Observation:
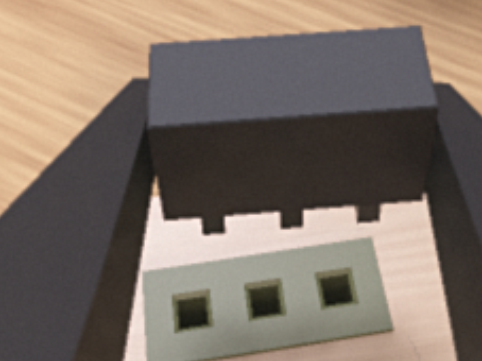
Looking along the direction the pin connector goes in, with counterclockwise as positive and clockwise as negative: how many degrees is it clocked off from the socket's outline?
-5°
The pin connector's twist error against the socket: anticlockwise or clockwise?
The twist error is clockwise.
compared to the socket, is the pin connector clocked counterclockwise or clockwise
clockwise
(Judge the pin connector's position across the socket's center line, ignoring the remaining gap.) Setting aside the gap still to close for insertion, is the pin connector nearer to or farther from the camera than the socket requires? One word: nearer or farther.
farther
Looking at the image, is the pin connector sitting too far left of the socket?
No
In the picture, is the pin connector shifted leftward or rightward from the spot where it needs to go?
It's shifted rightward.
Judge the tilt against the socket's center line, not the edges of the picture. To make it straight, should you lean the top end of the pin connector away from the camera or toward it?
away
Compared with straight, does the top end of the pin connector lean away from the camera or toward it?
toward
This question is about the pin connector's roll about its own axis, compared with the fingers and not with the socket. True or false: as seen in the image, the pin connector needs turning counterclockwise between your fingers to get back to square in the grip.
False
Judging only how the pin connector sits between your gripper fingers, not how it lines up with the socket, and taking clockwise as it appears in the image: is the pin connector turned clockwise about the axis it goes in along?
No
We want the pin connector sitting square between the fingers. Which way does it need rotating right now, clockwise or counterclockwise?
It needs rotating clockwise, by 5°.
